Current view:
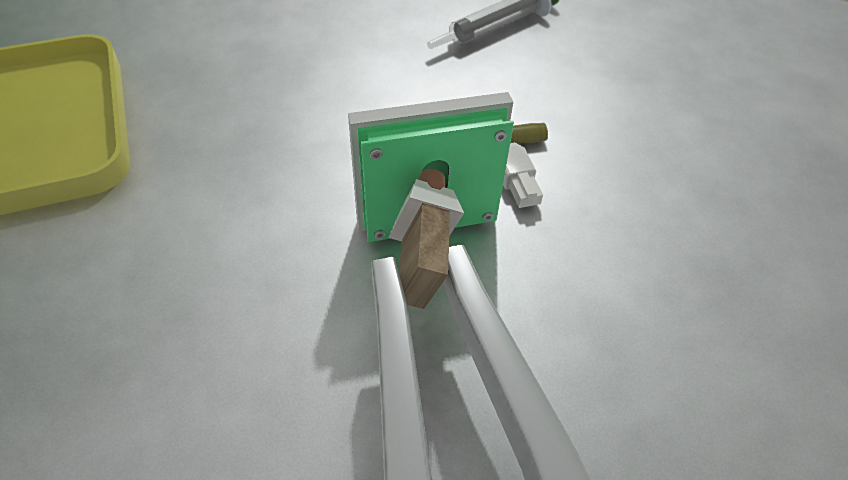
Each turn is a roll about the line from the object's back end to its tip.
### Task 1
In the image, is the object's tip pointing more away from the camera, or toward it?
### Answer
Away
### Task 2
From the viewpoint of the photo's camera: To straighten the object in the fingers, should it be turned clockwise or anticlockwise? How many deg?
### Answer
Anticlockwise, 19°
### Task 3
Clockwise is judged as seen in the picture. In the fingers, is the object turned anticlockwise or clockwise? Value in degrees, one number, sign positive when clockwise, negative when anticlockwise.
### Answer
19
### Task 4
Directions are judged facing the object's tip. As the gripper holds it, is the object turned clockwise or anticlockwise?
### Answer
Anticlockwise
